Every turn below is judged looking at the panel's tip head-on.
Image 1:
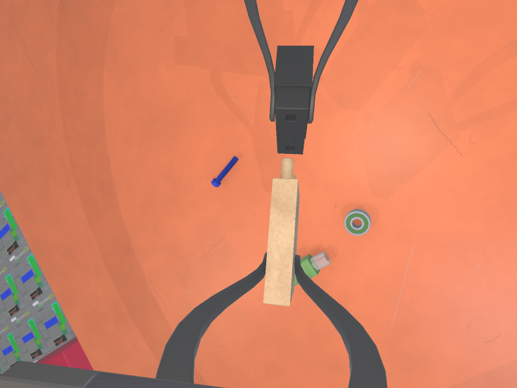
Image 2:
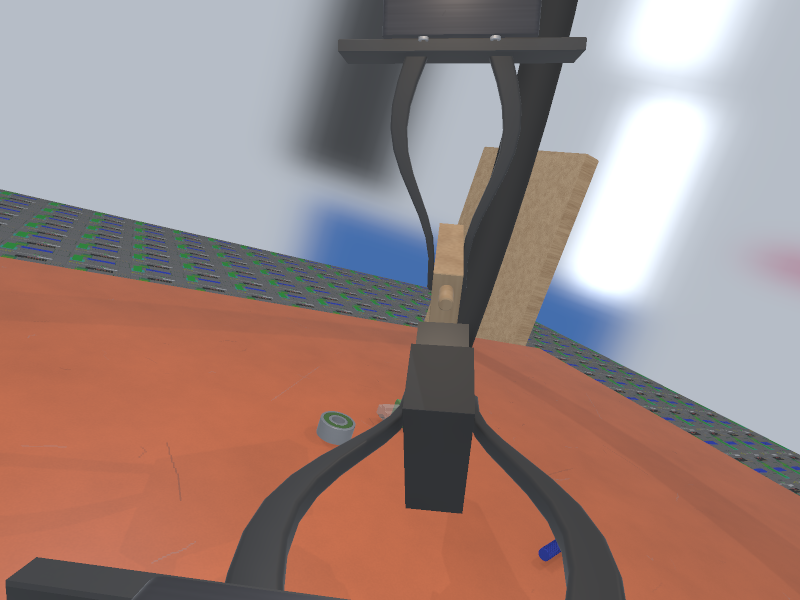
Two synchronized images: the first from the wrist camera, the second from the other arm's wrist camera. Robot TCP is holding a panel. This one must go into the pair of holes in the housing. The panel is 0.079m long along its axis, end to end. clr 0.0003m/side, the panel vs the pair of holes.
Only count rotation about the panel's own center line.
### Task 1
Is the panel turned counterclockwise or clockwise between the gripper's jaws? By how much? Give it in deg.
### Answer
clockwise, 3°
